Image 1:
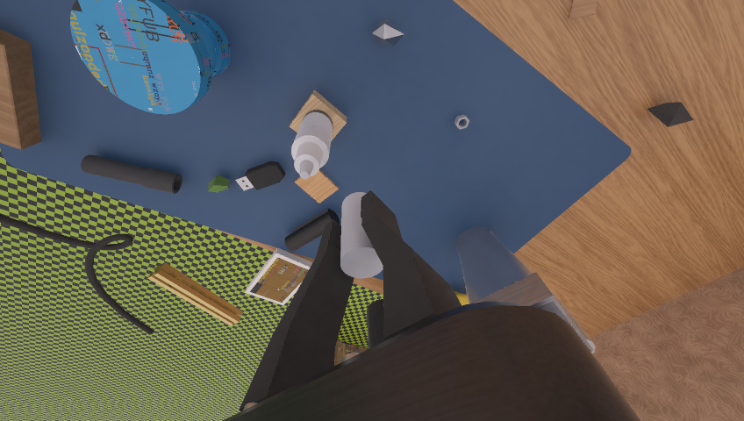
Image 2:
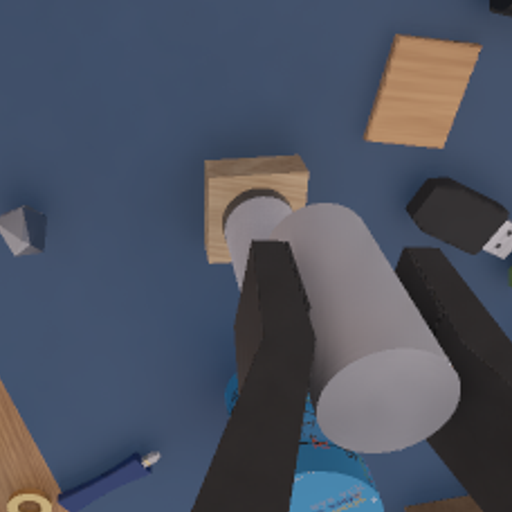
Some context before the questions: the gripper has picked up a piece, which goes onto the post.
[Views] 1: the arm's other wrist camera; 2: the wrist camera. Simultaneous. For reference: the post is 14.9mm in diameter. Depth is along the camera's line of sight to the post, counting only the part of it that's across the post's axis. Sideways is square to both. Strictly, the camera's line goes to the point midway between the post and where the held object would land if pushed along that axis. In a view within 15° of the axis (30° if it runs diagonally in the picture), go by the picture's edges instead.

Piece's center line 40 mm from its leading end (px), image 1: (362, 259)
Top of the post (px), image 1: (304, 175)
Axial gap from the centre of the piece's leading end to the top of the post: 0.9 mm
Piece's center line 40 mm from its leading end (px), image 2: (382, 392)

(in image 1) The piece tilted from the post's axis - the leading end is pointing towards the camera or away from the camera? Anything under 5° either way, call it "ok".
ok
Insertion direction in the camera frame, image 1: [-0.07, -0.60, 0.80]
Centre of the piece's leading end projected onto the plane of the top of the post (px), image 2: (315, 246)
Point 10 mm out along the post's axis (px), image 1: (301, 185)

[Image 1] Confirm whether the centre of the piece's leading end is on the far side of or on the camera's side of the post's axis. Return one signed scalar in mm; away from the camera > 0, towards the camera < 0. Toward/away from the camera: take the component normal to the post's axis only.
15.9
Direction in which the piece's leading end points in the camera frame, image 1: [-0.08, -0.59, 0.80]
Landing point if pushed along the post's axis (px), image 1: (359, 205)
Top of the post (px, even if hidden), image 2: (315, 380)
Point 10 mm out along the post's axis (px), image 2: (327, 412)
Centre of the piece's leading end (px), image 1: (359, 206)
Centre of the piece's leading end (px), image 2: (316, 249)
